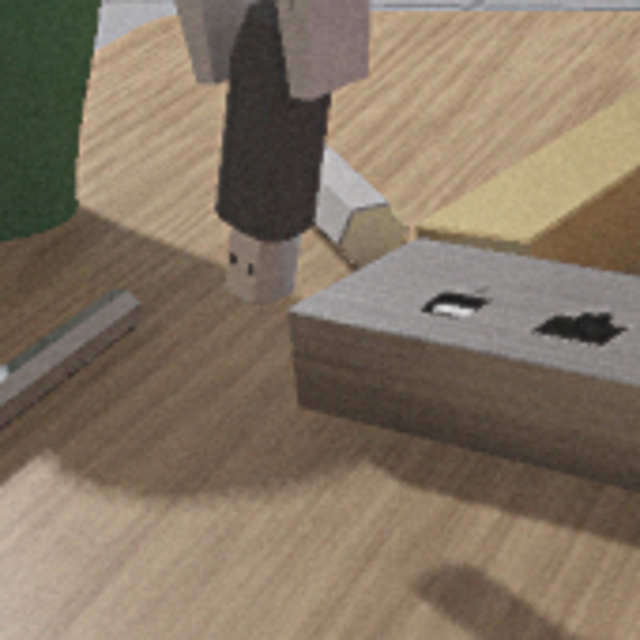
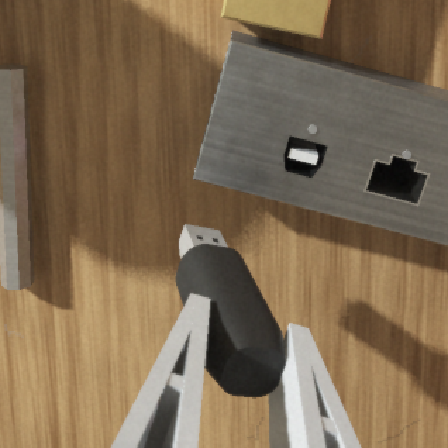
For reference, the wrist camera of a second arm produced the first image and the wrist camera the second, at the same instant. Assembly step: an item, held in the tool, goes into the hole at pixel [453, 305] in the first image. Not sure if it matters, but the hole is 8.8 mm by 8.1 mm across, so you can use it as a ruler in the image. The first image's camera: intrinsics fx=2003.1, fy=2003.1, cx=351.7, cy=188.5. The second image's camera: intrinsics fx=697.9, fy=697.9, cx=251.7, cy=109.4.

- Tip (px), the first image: (256, 290)
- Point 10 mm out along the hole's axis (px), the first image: (447, 241)
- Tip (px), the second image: (196, 241)
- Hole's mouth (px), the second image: (303, 157)
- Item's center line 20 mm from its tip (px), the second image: (218, 292)
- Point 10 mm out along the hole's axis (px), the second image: (307, 172)
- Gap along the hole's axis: 0.77 cm
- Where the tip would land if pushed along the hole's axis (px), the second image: (199, 227)
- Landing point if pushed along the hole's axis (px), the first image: (262, 339)
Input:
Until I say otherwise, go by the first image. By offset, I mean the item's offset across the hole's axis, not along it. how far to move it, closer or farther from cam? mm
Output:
farther, 5.0 mm
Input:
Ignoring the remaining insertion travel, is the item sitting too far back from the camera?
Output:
No.
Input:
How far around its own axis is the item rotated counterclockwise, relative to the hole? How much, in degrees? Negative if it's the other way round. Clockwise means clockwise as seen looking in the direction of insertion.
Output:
-3
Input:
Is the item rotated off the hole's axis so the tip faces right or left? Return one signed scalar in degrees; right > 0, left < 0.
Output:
-12
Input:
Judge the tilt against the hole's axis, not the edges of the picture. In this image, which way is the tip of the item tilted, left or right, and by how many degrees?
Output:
Left, 12 degrees
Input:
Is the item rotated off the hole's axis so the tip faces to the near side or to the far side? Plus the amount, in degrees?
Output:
11° to the far side
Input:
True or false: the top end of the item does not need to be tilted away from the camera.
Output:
False
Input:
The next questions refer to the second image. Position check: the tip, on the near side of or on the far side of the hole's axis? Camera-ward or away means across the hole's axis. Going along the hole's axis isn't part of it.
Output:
Far side
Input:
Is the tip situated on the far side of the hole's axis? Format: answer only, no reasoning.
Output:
Yes
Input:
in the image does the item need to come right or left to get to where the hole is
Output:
right
